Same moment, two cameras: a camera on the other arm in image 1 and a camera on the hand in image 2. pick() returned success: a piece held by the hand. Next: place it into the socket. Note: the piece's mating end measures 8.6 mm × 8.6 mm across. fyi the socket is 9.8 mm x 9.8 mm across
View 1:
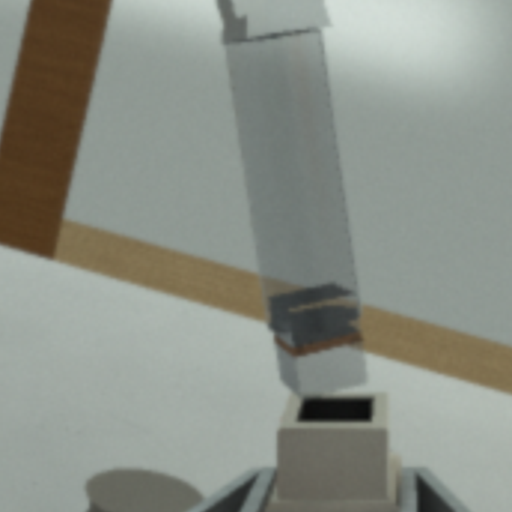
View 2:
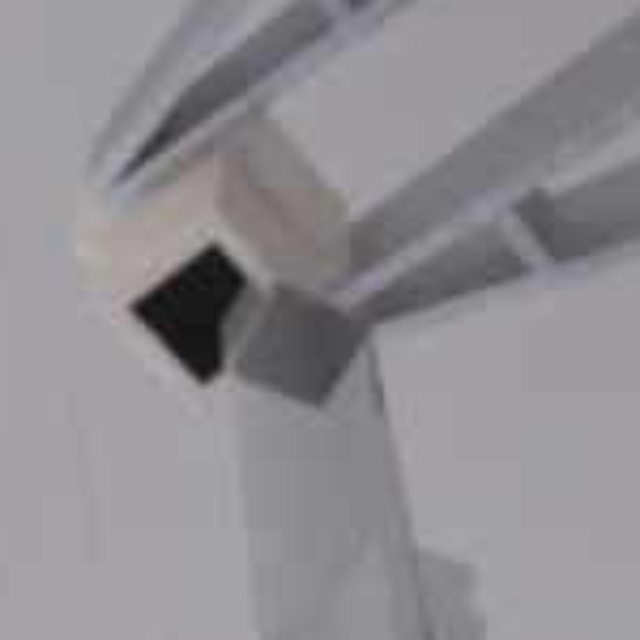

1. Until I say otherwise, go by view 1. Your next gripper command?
Swing the piece's rear end 8 degrees to the right, pivoting on its leading end. Twist it 23 degrees clockwise, as seen from its rear end. Shift the piece 1.5 mm to the right and 8.2 mm further from the camera. Then slide it straight in.
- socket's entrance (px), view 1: x=336, y=409
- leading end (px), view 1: x=324, y=383
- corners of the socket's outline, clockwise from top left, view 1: x=302, y=396, x=374, y=396, x=372, y=422, x=295, y=422
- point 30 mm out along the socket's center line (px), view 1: x=334, y=182
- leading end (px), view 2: x=292, y=303
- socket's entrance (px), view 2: x=208, y=315
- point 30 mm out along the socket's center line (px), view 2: x=197, y=515
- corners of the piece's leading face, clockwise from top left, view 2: x=270, y=244, x=360, y=282, x=313, y=359, x=224, y=324
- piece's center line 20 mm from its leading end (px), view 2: x=315, y=457
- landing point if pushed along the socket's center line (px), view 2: x=292, y=266
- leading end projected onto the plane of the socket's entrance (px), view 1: x=324, y=432
